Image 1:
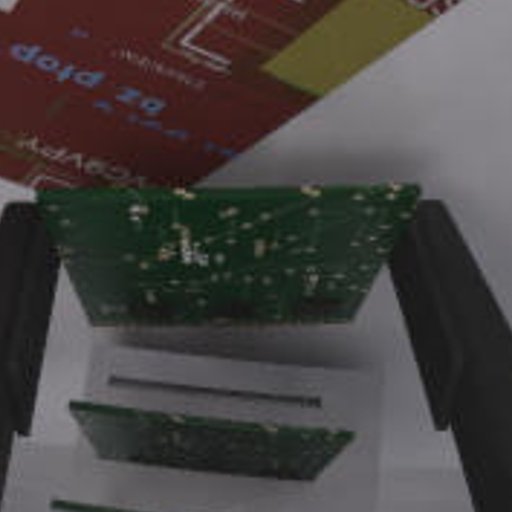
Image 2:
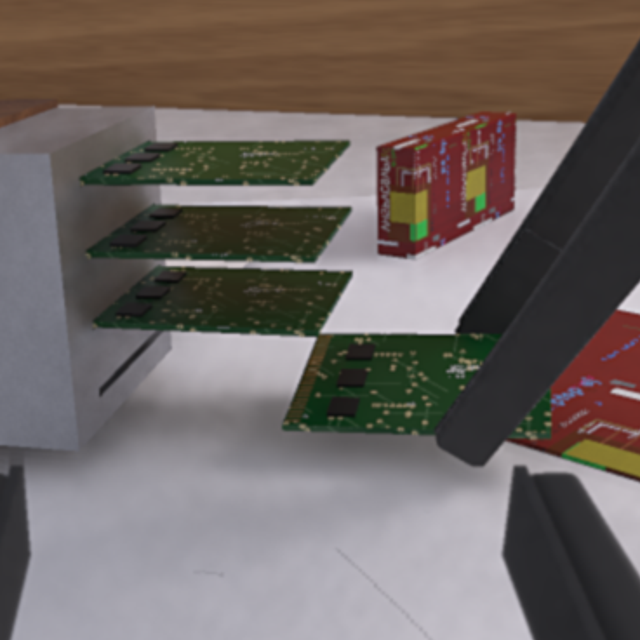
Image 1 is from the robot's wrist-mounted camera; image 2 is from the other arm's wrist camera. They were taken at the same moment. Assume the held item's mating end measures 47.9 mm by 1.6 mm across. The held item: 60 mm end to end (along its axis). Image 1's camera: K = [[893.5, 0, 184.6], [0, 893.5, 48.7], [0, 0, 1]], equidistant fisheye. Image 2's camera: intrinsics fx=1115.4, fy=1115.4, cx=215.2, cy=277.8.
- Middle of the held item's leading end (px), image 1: (221, 323)
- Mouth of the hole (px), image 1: (214, 393)
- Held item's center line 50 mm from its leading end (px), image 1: (227, 223)
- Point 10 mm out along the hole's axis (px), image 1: (215, 383)
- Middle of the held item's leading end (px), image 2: (301, 378)
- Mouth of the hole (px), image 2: (134, 357)
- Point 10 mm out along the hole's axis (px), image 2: (170, 359)
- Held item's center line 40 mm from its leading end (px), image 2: (463, 381)
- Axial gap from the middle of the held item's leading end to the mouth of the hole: 44.6 mm
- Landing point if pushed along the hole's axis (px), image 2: (135, 369)
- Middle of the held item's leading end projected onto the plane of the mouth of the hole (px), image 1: (215, 379)
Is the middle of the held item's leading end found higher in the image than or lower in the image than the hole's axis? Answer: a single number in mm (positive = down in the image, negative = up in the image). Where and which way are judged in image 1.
-3.4
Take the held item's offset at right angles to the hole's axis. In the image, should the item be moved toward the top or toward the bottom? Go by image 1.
Bottom
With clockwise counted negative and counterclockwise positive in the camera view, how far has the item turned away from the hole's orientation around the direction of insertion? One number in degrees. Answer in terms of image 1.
+7.1°
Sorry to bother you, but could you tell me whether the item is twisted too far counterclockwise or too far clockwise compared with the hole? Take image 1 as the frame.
Counterclockwise
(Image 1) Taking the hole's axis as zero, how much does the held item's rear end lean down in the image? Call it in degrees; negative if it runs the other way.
+1.9
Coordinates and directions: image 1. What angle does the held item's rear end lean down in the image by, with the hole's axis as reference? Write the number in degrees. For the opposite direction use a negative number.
+1.9
